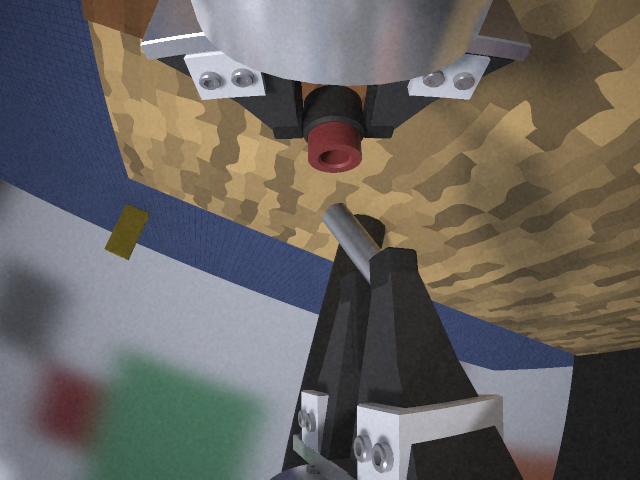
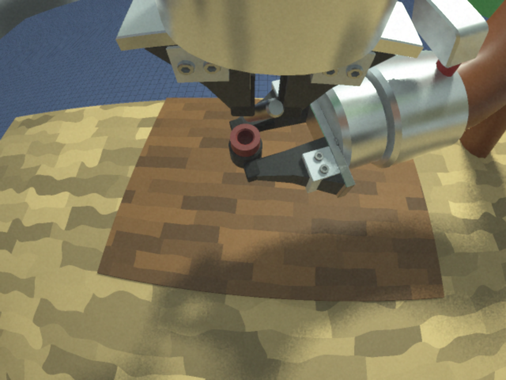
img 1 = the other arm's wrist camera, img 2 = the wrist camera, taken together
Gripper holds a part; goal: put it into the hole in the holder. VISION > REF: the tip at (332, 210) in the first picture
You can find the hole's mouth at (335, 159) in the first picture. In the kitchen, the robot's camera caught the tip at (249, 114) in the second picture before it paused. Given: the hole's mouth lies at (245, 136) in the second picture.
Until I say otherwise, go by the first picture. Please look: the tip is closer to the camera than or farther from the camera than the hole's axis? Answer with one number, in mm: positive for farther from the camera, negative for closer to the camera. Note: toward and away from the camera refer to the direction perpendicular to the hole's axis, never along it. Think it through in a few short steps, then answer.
The first picture: tip at (332, 210), hole at (335, 159)
The second picture: tip at (249, 114), hole at (245, 136)
Let g be the gap along the axis, d the offset away from the first picture's camera, and s the offset to the right in the first picture
s ≈ -1.3 mm
In the first picture it looks 14.5 mm out along the axis: 0.85 g + 0.53 d = 14.5
In the second picture it looks 3.0 mm across the axis (right is positive): -0.96 d + 0.28 s = 3.0
Solving: g = 19.2 mm, d = -3.5 mm
So: -3.5
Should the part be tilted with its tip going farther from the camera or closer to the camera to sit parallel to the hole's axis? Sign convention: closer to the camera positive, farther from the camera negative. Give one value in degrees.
10
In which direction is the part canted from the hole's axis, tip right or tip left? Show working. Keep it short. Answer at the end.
Tip at (332, 210)
10 mm back along its center line: (352, 236)
If it were straight, that would be at (333, 244)
The difference has a component of 19.1 px right
At about 3.66 px/mm, that's 19.1 / 3.66 = 5.2 mm
Its back end leans asin(5.2 / 10) = 31° that way, so its tip points left
So: left
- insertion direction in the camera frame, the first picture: [-0.01, -0.94, 0.33]
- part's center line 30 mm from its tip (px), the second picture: (272, 108)
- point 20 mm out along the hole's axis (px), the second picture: (244, 117)
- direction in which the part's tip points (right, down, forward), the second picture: [-0.31, -0.16, 0.94]
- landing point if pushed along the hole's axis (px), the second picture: (250, 133)
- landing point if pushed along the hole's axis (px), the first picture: (330, 153)
